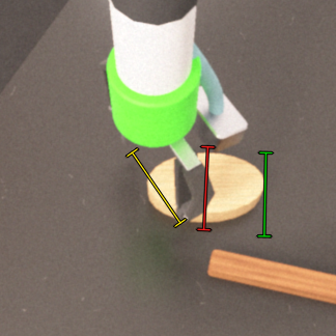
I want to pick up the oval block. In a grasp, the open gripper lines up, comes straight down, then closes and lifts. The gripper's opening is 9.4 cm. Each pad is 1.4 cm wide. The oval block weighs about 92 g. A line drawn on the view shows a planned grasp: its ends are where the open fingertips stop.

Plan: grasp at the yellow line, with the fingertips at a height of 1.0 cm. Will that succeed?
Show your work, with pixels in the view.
Open fingertips: (132, 152) and (180, 222)
Way in: clear.
The fingers overlap it by 1.6 cm from their tips.
They meet a corner or a slope.
That's too steep for friction to hold.
Answer: No.
